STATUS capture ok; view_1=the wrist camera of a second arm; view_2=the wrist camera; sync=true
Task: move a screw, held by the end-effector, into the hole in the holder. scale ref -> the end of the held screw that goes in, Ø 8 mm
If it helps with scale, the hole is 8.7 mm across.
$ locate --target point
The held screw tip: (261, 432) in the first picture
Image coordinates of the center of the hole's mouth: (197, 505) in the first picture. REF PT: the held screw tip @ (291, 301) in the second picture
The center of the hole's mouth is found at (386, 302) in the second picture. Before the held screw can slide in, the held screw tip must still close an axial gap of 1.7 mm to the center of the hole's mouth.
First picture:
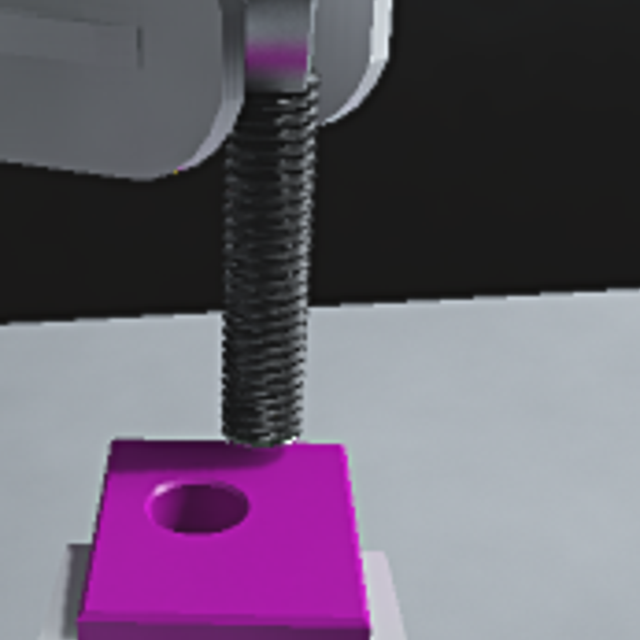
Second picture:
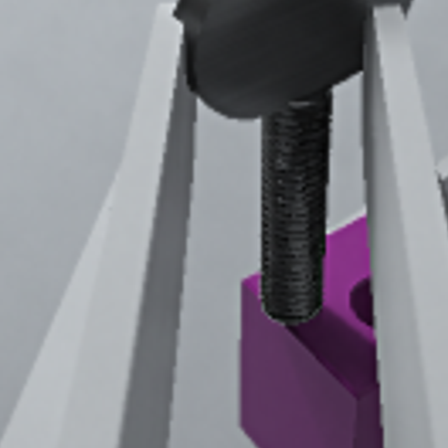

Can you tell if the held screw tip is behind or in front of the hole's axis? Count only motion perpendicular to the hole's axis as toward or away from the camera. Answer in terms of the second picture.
In front
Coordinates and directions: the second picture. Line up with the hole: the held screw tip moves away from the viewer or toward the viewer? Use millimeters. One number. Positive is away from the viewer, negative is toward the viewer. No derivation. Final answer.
3
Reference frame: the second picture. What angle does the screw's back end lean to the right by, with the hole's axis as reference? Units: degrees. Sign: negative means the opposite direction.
-1
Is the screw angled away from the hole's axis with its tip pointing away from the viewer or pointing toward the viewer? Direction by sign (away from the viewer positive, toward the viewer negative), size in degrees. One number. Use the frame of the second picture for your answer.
1
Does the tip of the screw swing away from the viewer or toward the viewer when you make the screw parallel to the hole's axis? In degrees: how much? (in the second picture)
Toward, 1°
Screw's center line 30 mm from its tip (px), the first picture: (271, 117)
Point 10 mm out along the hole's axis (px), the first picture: (198, 406)
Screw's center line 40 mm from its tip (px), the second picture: (298, 35)
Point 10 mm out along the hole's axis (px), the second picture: (392, 243)
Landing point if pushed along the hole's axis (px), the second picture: (291, 311)
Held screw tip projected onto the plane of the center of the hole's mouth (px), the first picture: (260, 447)
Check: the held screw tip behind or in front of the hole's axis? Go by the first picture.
Behind
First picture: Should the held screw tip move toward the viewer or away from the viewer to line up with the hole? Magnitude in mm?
Toward, 11 mm
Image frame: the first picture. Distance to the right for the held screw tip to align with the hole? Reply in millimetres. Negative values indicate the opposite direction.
-6
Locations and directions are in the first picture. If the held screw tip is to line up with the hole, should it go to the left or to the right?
Left
